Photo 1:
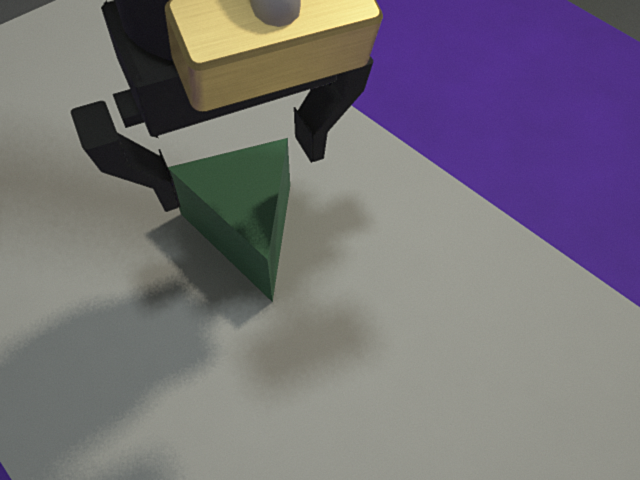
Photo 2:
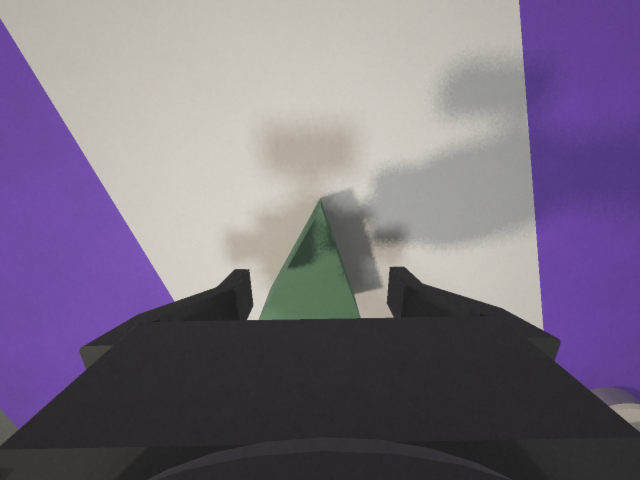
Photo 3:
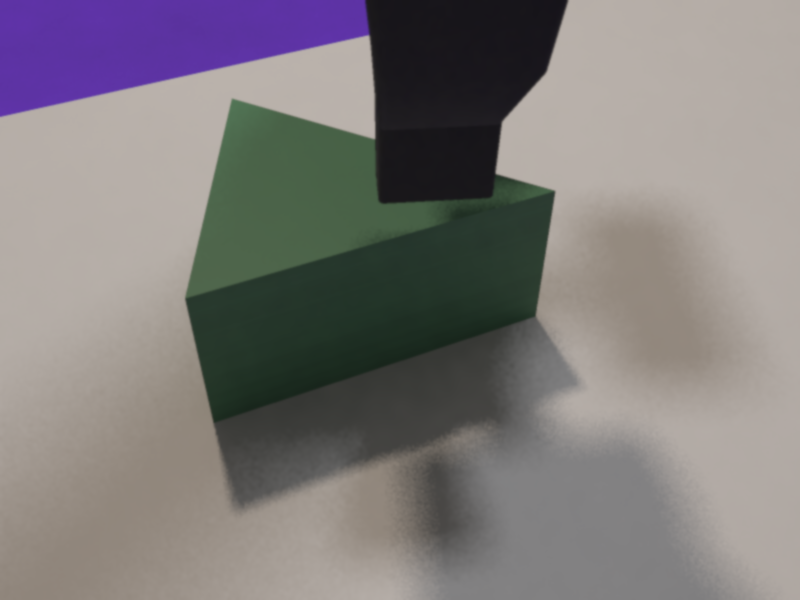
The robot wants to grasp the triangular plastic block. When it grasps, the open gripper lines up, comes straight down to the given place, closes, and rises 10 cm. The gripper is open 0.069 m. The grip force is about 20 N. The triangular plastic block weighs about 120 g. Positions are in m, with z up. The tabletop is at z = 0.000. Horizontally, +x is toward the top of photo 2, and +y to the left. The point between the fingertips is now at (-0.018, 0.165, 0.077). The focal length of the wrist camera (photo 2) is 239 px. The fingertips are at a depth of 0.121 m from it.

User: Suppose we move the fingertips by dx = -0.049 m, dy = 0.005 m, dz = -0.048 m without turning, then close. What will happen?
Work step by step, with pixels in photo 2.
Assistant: Open fingertips: (267, 314) and (358, 312)
Their height above the table: 0.029 m
Way in: a finger hits the triangular plastic block at (261, 319).
Answer: A finger hits the triangular plastic block on the way in.

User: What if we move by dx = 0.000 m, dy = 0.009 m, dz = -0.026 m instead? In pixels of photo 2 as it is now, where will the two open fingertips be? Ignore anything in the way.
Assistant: (248, 266) and (361, 264)

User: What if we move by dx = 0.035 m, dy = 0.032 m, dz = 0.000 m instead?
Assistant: (174, 220) and (324, 218)
